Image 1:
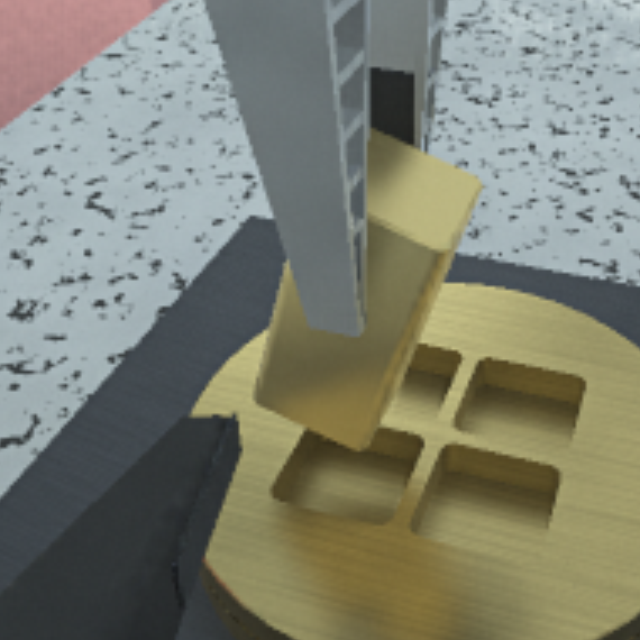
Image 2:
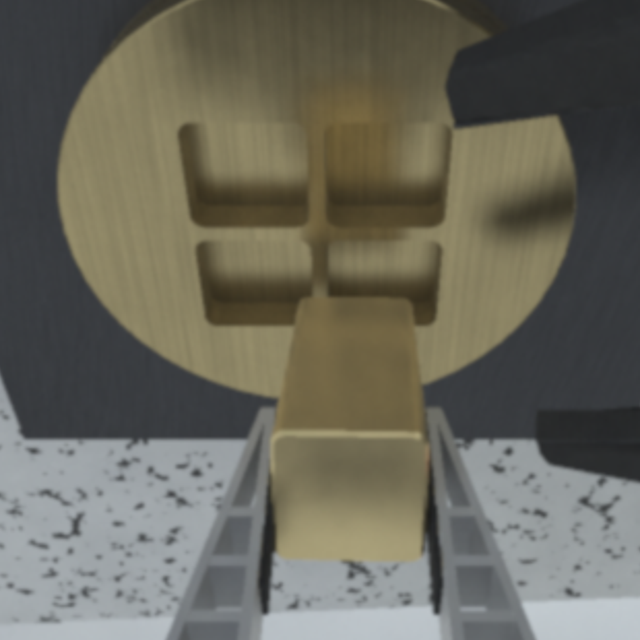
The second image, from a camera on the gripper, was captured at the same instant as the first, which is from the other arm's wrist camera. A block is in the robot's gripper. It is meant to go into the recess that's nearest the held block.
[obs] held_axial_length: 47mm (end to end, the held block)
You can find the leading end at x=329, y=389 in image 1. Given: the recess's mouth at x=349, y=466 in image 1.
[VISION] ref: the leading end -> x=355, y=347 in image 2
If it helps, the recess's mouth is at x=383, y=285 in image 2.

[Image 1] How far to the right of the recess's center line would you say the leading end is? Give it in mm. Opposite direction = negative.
-2
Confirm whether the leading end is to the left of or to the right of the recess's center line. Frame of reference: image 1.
Left
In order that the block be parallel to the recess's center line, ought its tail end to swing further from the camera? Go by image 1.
Yes
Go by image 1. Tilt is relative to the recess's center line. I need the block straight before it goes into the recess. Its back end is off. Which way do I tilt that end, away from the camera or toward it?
Away from the camera.
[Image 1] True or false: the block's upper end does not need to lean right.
true
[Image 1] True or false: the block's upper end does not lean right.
false
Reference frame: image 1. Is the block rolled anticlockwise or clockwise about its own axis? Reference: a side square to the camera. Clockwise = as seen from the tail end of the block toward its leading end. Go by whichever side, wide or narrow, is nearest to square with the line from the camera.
Clockwise
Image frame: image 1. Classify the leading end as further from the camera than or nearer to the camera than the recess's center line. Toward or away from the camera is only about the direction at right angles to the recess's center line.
Further
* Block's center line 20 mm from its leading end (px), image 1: x=356, y=311
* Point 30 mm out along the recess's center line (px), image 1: x=340, y=341
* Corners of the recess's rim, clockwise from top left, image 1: x=316, y=411, x=428, y=436, x=388, y=528, x=264, y=497
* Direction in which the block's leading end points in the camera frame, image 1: [-0.30, 0.67, 0.68]
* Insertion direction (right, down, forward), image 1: [-0.01, 0.75, 0.66]
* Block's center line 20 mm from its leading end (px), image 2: x=353, y=400
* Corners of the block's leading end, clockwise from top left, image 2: x=301, y=298, x=409, y=299, x=406, y=394, x=303, y=393
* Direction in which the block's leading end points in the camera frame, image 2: [0.02, -0.32, 0.95]
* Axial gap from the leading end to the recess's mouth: 13 mm
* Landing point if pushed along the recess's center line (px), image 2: x=354, y=305
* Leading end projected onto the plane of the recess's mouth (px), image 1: x=334, y=437
